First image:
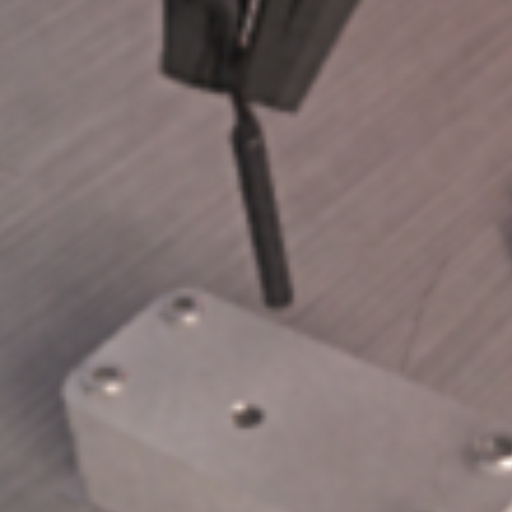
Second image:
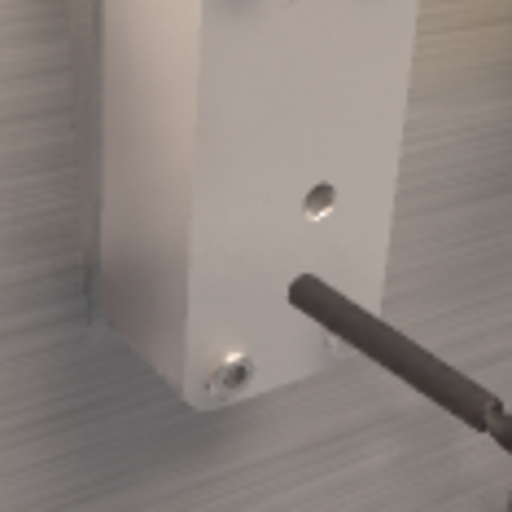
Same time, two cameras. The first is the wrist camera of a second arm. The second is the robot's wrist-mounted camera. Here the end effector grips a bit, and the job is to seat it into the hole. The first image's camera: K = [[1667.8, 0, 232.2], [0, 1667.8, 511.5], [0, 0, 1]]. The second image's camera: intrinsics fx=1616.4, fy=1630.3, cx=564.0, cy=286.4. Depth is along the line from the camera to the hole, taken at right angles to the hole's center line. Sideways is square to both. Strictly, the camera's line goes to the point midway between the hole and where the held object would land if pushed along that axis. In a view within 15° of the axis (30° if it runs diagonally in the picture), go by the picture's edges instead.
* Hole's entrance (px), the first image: (246, 415)
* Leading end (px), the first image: (279, 300)
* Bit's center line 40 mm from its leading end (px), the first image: (228, 42)
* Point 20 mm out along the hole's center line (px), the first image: (233, 294)
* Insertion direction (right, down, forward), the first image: [0.08, 0.68, 0.73]
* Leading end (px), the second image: (298, 287)
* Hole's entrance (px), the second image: (320, 200)
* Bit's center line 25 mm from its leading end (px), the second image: (473, 405)
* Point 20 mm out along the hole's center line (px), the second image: (431, 290)
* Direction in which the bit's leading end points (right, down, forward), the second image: [-0.76, -0.45, 0.47]
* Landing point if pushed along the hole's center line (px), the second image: (240, 236)
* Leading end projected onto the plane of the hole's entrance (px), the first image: (284, 365)
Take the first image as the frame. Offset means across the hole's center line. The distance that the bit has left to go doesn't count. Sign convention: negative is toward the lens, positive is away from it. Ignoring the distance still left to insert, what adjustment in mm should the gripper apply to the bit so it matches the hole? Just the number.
-8.9
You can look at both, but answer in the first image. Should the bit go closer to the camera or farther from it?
Closer
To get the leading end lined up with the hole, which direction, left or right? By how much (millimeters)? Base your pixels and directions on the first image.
Left, 5.5 mm
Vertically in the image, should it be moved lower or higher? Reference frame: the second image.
Higher
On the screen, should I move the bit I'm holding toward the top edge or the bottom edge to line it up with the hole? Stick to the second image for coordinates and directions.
top
